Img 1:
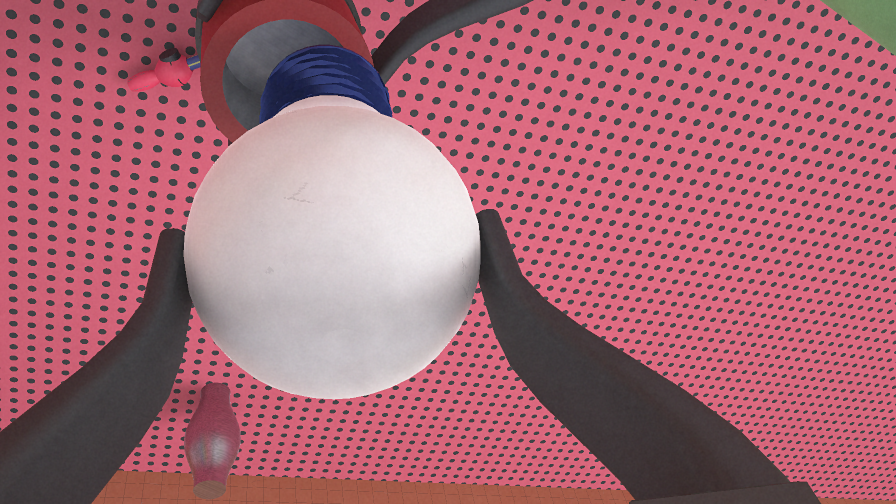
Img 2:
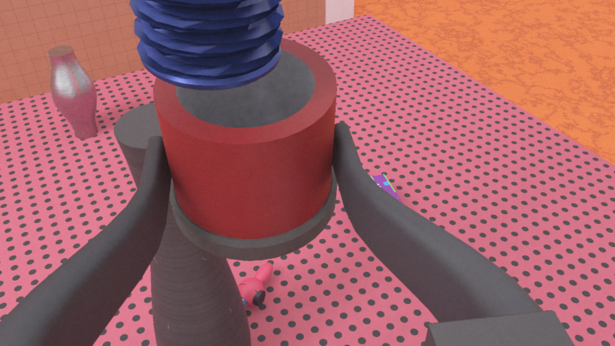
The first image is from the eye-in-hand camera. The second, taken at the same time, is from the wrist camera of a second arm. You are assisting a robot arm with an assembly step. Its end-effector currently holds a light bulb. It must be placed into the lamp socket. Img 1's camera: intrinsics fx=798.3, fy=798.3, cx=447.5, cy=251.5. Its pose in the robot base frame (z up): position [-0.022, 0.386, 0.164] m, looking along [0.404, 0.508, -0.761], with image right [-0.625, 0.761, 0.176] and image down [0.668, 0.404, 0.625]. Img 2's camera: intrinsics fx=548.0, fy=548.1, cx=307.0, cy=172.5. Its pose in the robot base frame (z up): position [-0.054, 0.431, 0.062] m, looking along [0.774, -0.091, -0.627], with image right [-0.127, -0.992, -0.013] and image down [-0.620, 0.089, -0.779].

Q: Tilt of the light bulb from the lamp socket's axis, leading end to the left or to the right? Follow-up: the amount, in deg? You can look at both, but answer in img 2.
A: left, 3.3 degrees

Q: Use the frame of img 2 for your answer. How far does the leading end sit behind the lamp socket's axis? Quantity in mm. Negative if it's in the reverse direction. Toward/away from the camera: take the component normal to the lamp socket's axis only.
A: -2.9

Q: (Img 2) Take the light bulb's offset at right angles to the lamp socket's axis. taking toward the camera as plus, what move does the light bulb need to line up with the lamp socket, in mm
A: -2.9 mm

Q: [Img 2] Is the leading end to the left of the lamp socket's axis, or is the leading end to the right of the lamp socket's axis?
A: left

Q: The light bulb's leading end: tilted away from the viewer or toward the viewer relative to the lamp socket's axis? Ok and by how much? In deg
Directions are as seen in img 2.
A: toward, 4.1 degrees

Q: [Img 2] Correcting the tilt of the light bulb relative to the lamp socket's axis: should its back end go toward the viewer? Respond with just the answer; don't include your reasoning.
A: yes
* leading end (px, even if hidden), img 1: (326, 102)
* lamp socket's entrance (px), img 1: (290, 84)
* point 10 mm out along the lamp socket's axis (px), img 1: (294, 102)
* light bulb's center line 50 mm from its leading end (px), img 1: (335, 238)
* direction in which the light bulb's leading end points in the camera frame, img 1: [-0.15, -0.57, 0.81]
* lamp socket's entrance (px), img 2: (245, 82)
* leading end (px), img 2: (212, 55)
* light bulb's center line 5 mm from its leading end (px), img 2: (210, 29)
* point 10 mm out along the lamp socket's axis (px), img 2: (242, 38)
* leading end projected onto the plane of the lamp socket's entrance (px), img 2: (217, 94)
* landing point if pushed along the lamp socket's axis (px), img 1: (321, 86)
